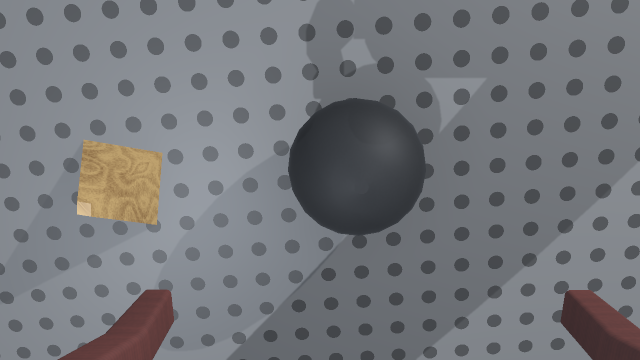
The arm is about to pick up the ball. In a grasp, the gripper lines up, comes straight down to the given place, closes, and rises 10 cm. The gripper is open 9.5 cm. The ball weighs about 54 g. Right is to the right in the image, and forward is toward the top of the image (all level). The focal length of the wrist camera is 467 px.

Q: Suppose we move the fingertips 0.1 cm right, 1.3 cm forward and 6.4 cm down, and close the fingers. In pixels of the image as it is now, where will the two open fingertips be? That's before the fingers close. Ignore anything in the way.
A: (226, 182) and (485, 182)

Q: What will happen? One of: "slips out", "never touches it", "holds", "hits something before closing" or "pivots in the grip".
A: slips out

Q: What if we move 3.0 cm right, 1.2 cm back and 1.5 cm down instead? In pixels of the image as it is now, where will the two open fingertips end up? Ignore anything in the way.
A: (298, 317) and (638, 317)

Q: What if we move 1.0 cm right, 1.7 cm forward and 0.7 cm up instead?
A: (202, 257) and (636, 257)

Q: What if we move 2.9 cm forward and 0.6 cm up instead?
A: (152, 202) and (595, 201)
